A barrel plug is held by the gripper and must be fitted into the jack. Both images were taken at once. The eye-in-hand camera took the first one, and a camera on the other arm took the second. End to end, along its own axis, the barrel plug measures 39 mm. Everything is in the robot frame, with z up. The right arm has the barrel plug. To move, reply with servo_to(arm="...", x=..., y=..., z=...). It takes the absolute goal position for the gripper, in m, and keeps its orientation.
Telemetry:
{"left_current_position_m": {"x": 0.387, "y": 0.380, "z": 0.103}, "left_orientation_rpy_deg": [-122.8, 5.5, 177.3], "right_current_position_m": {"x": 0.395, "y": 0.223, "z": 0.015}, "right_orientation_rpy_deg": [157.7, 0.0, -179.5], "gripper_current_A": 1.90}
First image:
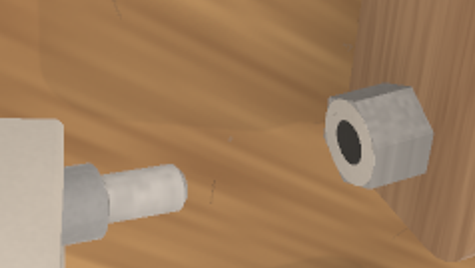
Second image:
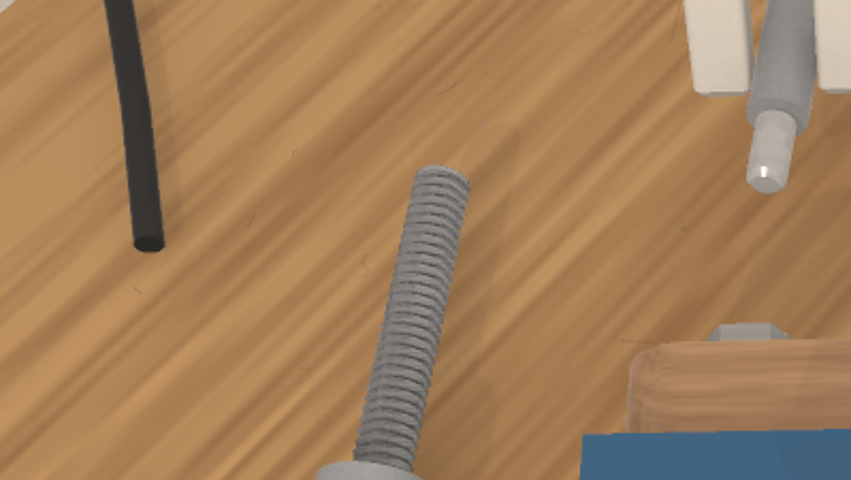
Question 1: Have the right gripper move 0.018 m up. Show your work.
Now at {"x": 0.395, "y": 0.223, "z": 0.015}
Move by {"x": 0.000, "y": 0.000, "z": 0.018}
x: 0.395 + 0.000 = 0.395
y: 0.223 + 0.000 = 0.223
z: 0.015 + 0.018 = 0.033
So: servo_to(arm="right", x=0.395, y=0.223, z=0.033)
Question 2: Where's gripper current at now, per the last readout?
1.90 A
